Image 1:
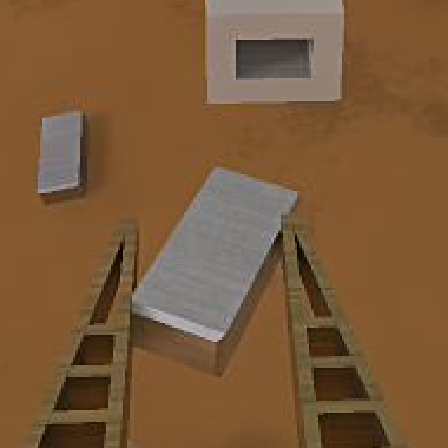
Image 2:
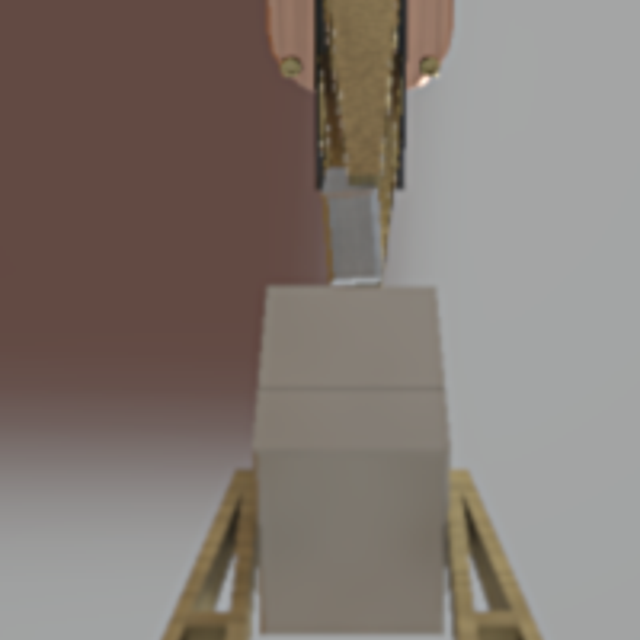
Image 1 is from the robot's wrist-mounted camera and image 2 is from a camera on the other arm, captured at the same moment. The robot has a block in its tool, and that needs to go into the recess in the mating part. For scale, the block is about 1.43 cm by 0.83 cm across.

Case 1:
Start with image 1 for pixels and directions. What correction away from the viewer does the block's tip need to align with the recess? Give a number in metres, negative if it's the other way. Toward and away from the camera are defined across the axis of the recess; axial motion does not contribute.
0.0006
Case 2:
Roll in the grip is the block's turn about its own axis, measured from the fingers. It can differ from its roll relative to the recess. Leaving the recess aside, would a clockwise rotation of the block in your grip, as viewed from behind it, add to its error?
Yes
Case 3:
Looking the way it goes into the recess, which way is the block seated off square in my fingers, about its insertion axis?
Clockwise
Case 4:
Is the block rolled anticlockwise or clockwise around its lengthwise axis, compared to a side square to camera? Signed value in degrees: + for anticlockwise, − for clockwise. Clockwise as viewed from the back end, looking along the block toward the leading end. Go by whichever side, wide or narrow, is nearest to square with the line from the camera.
18
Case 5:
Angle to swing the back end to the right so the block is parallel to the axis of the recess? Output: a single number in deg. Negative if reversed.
23
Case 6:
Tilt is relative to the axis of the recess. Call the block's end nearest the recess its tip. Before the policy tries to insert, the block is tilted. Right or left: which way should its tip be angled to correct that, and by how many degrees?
Left, 23 degrees
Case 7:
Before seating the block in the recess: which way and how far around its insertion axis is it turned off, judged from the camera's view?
clockwise 4°
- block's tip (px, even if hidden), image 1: [256, 195]
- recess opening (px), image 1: [274, 58]
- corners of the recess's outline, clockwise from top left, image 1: [236, 40], [313, 38], [312, 77], [236, 79]
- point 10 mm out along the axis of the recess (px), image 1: [278, 88]
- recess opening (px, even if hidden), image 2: [351, 374]
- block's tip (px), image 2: [352, 238]
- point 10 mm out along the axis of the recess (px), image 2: [351, 326]
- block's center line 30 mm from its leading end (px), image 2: [354, 209]
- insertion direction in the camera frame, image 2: [0.00, 0.44, -0.90]
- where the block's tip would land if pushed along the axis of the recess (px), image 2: [352, 409]
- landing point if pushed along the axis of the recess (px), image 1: [246, 59]
